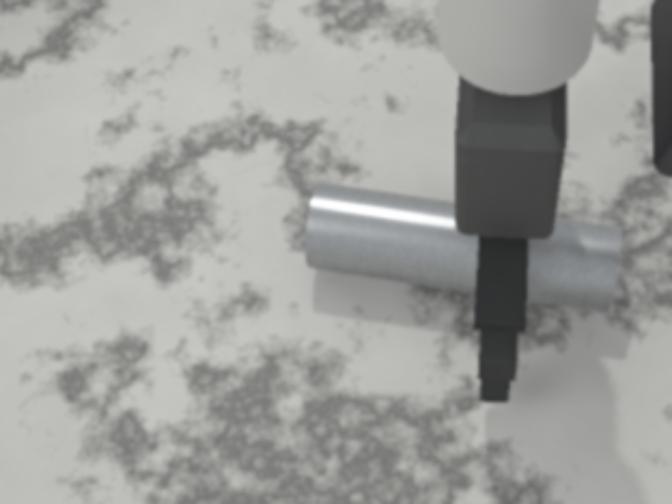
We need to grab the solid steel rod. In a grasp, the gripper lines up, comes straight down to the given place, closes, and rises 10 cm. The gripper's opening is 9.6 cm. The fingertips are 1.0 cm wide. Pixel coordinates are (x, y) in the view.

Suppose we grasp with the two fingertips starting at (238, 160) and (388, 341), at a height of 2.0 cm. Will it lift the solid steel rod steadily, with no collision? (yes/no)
no
